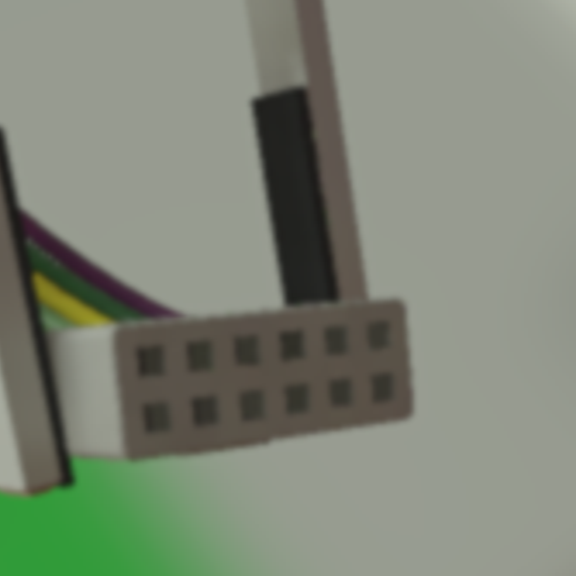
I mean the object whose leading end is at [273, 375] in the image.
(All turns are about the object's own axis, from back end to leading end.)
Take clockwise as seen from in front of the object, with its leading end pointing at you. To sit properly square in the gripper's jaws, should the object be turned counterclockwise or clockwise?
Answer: Counterclockwise
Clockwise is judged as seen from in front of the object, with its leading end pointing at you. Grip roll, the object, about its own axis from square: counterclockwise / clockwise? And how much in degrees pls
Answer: Clockwise, 6 degrees
